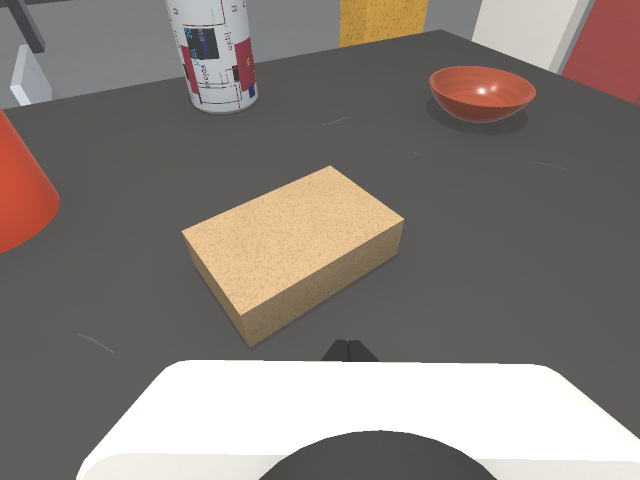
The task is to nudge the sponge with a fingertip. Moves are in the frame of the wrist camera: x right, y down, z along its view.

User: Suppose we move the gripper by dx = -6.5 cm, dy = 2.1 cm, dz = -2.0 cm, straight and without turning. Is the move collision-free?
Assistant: Yes.

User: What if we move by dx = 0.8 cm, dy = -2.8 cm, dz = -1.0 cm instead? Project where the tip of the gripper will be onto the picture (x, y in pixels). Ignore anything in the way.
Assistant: (369, 285)
